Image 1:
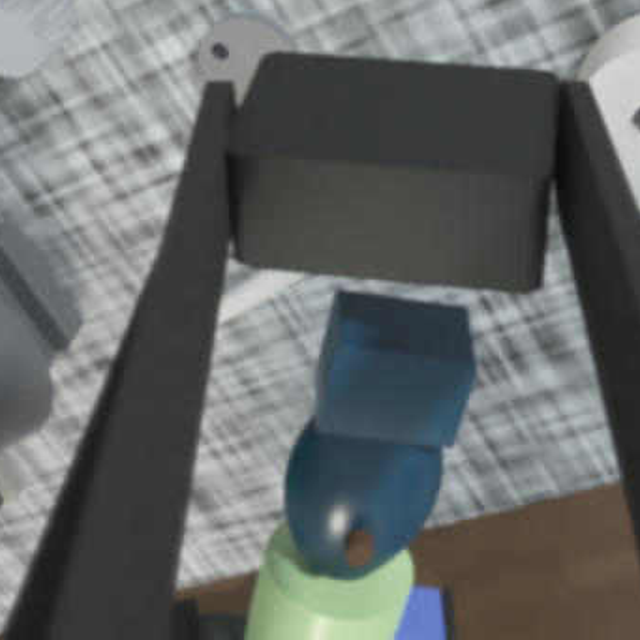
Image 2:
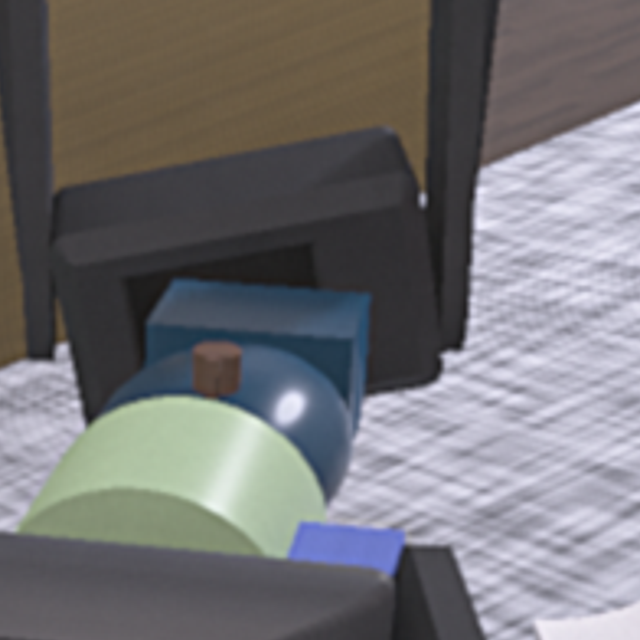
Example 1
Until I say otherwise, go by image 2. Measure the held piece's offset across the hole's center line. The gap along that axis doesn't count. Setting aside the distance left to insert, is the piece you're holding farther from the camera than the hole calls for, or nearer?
Nearer

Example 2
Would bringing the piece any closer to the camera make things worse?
Yes

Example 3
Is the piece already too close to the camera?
Yes

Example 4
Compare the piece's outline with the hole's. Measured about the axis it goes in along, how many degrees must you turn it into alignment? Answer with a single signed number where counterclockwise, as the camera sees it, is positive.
+11 degrees

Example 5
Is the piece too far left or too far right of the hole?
right

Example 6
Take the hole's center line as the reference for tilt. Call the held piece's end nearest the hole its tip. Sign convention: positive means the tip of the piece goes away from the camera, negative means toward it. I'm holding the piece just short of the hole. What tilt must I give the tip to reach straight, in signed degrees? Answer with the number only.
-5

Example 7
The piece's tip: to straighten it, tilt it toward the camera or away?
Toward, by 5°.

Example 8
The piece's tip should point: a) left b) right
a
